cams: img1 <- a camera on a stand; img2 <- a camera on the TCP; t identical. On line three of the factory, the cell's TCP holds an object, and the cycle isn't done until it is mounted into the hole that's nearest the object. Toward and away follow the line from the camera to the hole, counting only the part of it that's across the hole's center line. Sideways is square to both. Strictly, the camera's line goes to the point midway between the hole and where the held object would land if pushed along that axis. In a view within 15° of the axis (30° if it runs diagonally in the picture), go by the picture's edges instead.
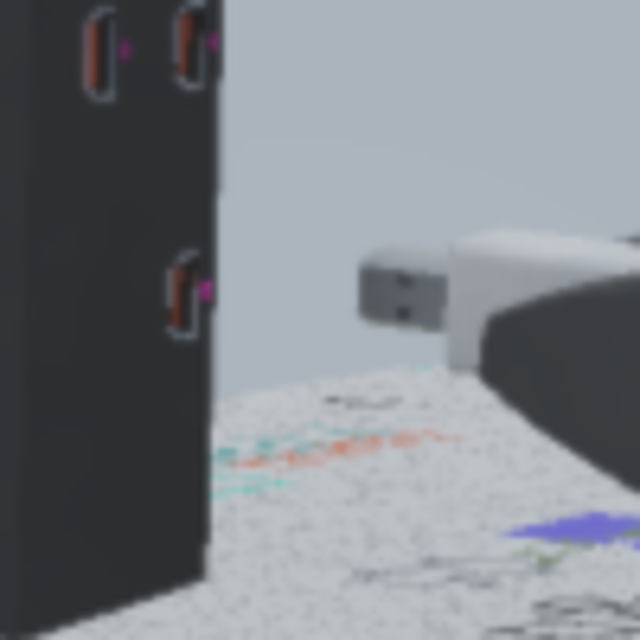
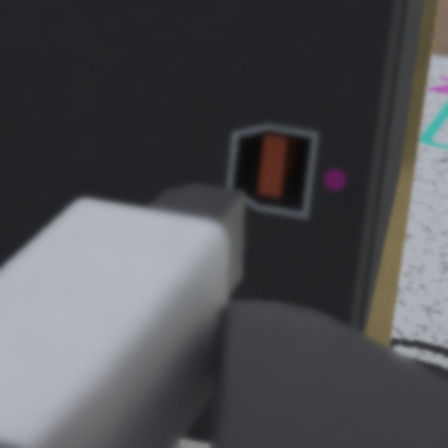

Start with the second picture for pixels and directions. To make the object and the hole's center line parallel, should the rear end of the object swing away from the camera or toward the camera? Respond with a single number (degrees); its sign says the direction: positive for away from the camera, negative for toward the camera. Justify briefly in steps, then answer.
Tip at (203, 226)
30 mm back along its center line: (46, 408)
If it were straight, that would be at (110, 402)
The difference has a component of 37.6 px away from the camera
At about 13.05 px/mm, that's 37.6 / 13.05 = 2.9 mm
Its rear end leans asin(2.9 / 30) = 6° that way, so its tip points toward the camera
Final answer: -6

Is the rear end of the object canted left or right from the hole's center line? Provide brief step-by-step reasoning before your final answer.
Tip at (203, 226)
30 mm back along its center line: (46, 408)
If it were straight, that would be at (110, 402)
The difference has a component of 55.1 px left
At about 14.96 px/mm, that's 55.1 / 14.96 = 3.7 mm
Its rear end leans asin(3.7 / 30) = 7° that way, so its tip points right
Final answer: left

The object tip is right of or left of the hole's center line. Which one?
left

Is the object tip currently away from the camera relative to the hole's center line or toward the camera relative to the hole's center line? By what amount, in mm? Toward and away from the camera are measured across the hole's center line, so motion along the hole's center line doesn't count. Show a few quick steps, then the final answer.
The second picture: tip at (203, 226), hole at (271, 168)
The first picture: tip at (372, 285), hole at (183, 296)
Let g be the gap along the axis, d the offset away from the second picture's camera, and s the offset to the right in the second picture
s ≈ -3.2 mm
In the second picture it looks 6.9 mm out along the axis: 0.38 g + 0.92 d + 0.03 s = 6.9
In the first picture it looks 20.0 mm out along the axis: 0.93 g - 0.08 d + 0.35 s = 20.0
Solving: g = 22.6 mm, d = -1.7 mm
Final answer: 1.7 mm toward
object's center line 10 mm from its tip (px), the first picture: (456, 297)
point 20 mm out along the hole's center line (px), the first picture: (358, 307)
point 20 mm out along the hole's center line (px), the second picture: (234, 248)
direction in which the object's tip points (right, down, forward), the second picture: [0.31, -0.26, 0.92]
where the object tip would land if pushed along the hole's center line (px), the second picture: (249, 140)
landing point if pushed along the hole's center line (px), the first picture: (175, 273)

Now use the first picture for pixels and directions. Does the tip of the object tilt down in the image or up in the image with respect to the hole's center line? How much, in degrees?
4 deg up

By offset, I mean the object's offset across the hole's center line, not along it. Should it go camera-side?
No.

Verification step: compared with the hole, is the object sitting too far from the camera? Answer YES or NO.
NO
